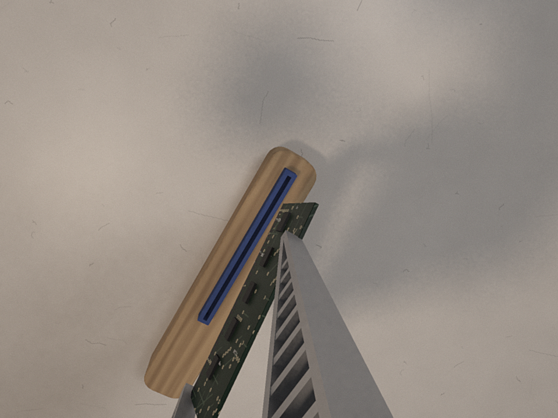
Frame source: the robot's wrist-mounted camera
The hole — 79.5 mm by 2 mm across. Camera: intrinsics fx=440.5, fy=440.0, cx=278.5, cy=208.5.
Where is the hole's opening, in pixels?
[245, 250]

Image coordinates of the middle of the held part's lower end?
[239, 296]

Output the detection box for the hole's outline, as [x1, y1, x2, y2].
[204, 178, 290, 318]

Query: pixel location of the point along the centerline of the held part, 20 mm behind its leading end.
[253, 307]

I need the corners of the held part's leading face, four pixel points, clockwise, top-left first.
[281, 207], [284, 209], [195, 391], [191, 389]

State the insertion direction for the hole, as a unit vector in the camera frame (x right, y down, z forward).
[-0.09, -0.25, 0.96]

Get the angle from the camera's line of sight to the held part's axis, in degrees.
17.2

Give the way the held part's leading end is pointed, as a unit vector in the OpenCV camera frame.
[-0.31, 0.00, 0.95]

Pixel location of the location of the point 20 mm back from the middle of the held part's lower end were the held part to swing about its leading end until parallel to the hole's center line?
[239, 322]

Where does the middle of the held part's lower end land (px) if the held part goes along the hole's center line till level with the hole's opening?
[239, 261]

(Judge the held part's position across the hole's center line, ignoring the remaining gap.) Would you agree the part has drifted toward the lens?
No

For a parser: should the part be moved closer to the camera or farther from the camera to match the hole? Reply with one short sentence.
It should be moved closer to the camera.

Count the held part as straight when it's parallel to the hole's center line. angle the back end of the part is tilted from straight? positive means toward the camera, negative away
+14.5°

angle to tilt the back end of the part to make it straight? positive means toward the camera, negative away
-14.5°

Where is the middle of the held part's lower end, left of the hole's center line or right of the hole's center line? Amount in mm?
2.8 mm left

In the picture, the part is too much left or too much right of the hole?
Too much left

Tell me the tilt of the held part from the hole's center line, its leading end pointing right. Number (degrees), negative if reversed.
-13.5
